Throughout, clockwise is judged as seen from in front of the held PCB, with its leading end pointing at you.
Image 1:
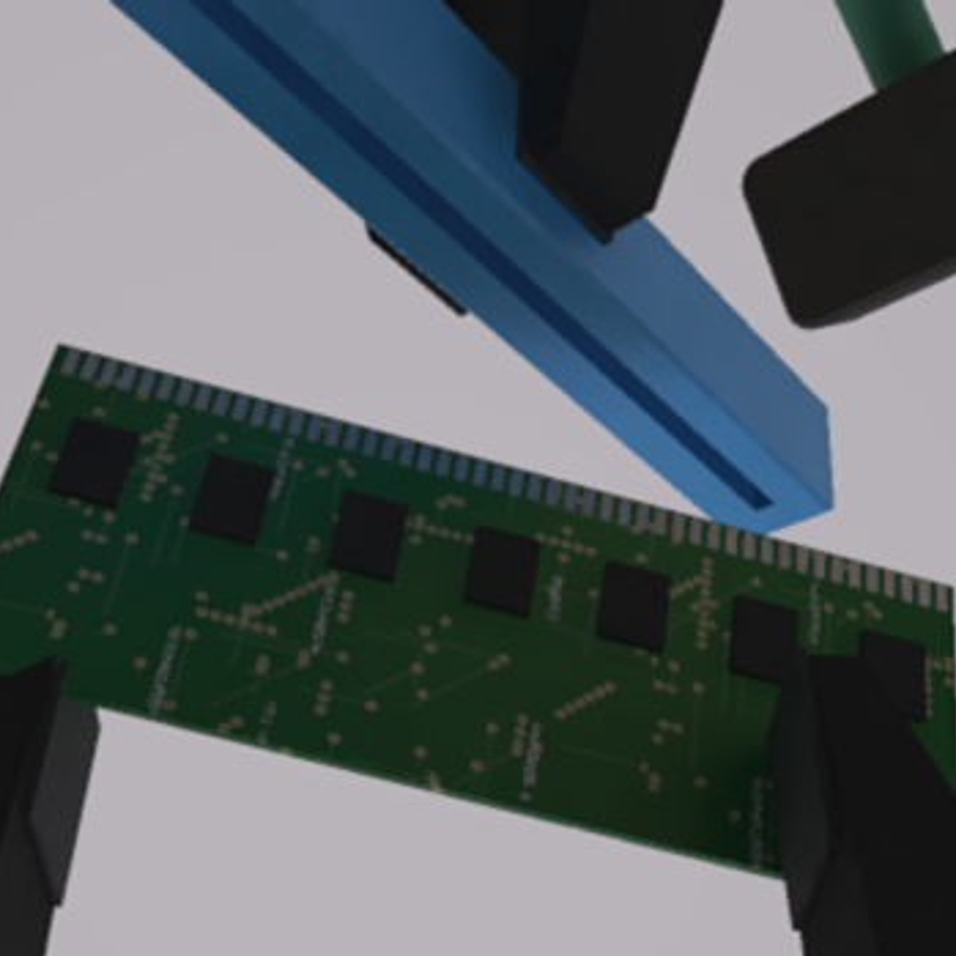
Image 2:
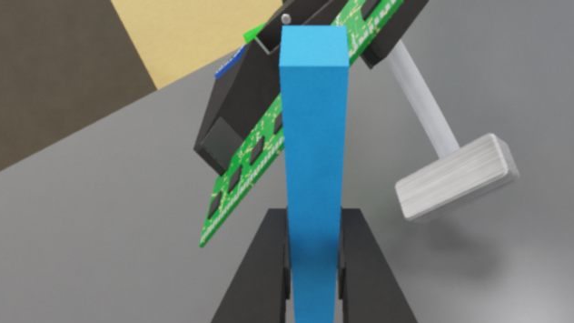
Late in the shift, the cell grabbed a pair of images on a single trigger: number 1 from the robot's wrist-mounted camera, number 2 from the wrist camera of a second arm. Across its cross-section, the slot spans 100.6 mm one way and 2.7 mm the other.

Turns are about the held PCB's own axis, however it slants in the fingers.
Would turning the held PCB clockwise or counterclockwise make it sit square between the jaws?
clockwise
